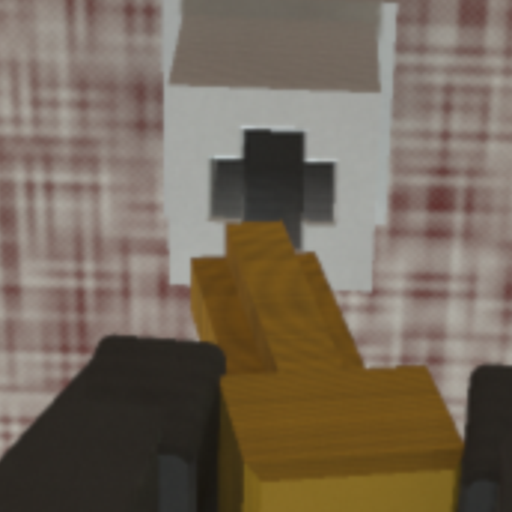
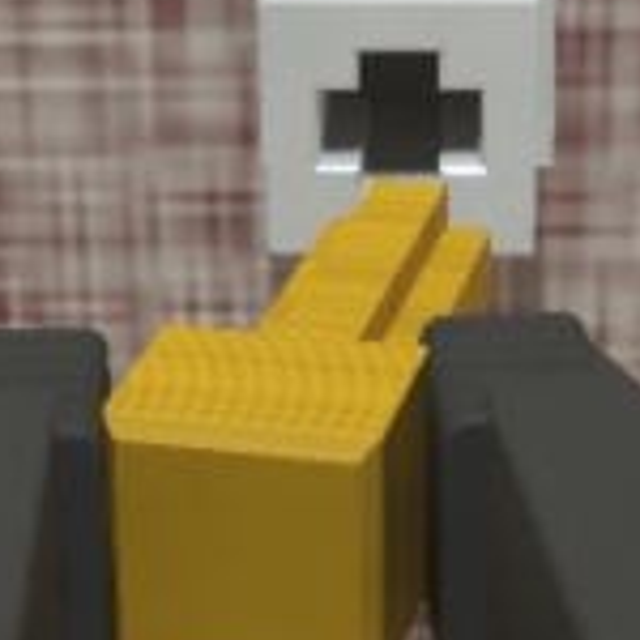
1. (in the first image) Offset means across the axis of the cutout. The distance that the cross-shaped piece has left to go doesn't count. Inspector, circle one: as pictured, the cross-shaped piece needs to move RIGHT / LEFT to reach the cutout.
Right
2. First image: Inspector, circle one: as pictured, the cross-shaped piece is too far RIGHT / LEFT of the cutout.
Left
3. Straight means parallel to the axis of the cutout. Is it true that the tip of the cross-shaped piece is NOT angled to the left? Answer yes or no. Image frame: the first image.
no
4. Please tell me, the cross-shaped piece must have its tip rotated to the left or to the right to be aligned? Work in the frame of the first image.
To the right.
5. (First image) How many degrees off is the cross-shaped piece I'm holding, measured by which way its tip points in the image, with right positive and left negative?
-11°
